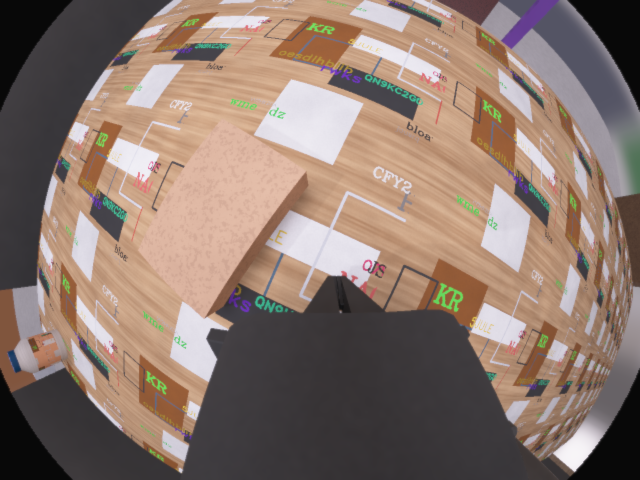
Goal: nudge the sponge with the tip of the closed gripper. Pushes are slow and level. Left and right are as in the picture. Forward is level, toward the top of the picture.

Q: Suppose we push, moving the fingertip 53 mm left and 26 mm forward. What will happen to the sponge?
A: It slides along with almost no turn.

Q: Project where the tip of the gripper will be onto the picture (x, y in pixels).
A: (236, 228)

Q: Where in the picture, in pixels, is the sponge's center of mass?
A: (216, 216)

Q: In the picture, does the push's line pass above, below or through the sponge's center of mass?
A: Through it

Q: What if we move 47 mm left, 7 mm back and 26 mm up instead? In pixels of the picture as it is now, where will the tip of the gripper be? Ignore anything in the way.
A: (230, 302)

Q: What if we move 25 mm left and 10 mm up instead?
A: (285, 281)

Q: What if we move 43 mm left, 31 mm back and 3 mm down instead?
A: (259, 330)
